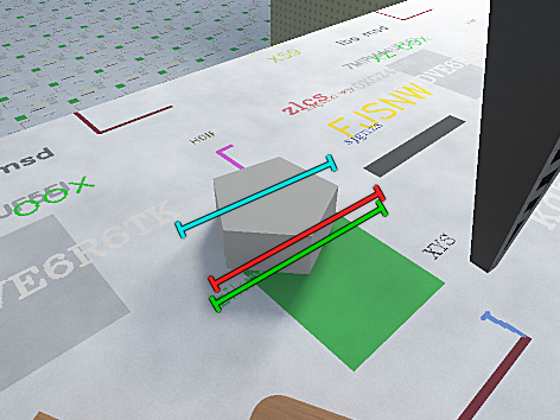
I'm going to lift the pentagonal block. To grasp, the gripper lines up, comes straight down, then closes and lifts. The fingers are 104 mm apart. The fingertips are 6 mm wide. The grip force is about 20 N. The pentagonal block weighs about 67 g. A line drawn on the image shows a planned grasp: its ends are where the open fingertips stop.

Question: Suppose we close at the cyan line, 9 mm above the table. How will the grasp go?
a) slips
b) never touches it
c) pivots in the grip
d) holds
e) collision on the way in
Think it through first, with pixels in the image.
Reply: Open fingertips: (180, 229) and (331, 163)
Way in: clear.
The fingers overlap it by 17 mm from their tips.
Width at the pads: 46 mm
Once gripped, the pads press on it about 20° from head-on.
Weight: about 67 g
Center of mass: (273, 214), 22 mm horizontally from the middle of where it's gripped
The pads can hold that.
Answer: d
